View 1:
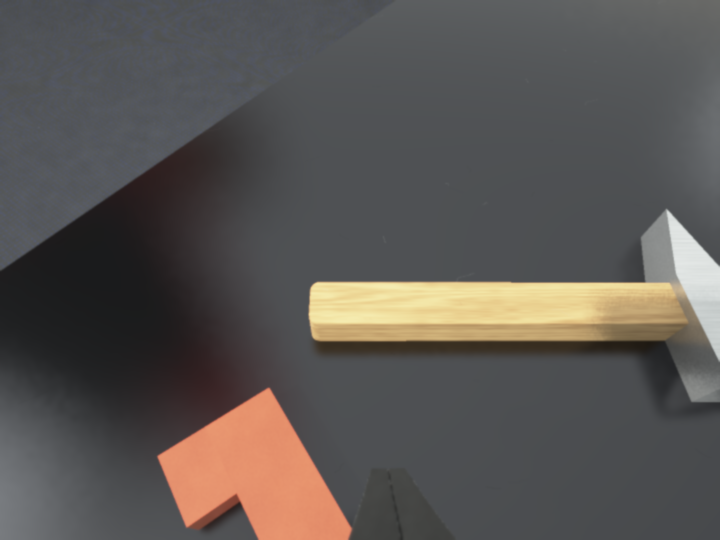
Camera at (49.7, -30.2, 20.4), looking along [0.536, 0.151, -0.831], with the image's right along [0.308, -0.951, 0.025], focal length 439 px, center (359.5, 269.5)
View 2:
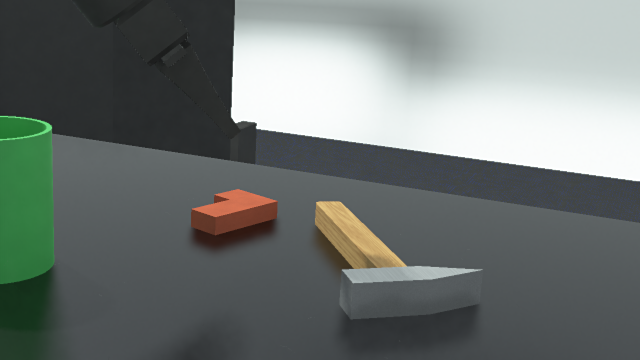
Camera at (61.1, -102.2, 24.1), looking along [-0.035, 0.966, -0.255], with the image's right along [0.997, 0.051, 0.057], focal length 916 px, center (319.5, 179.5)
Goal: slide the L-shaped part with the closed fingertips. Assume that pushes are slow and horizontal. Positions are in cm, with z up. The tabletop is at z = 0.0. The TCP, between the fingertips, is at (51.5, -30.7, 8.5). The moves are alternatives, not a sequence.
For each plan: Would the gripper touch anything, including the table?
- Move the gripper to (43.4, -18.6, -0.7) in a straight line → Yes.
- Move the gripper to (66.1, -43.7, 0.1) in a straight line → Yes.
